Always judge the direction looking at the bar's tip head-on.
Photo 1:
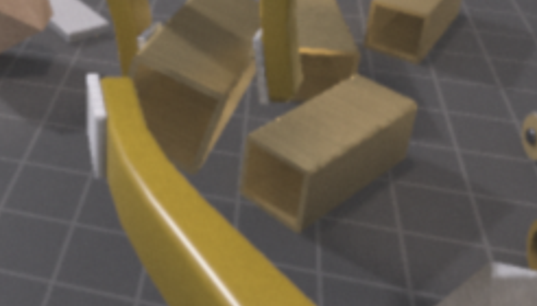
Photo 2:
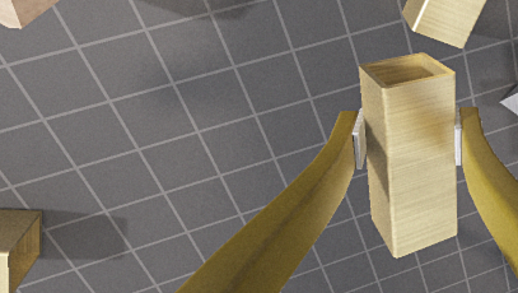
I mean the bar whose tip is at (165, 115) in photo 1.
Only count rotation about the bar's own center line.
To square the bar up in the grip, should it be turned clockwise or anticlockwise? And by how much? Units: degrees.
Anticlockwise, 26°

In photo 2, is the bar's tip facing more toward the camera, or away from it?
Away

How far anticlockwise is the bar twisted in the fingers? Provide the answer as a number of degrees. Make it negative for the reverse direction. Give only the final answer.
-26

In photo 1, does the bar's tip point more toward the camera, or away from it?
Toward
